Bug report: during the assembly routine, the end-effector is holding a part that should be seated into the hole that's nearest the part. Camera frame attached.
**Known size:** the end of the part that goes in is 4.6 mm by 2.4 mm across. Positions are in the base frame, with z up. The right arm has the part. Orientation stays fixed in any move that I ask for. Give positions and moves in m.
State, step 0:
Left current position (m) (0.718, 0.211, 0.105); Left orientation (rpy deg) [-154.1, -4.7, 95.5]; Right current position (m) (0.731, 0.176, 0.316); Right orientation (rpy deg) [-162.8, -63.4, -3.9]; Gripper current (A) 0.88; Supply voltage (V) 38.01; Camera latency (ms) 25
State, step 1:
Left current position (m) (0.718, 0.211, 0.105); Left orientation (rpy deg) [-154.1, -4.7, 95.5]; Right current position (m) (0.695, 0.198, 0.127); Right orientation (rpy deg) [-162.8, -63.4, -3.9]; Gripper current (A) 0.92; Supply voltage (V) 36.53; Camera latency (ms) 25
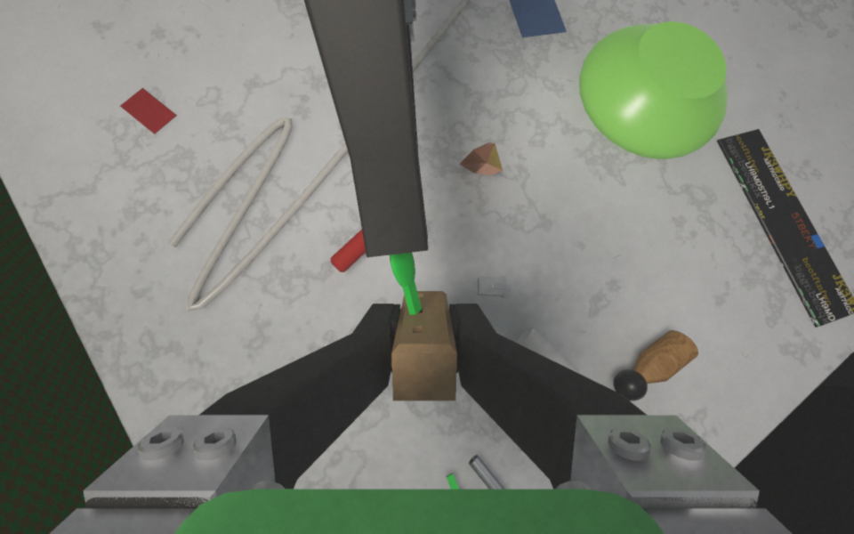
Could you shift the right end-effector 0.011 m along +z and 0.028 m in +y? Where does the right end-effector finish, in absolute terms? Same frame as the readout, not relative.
(0.695, 0.226, 0.138)
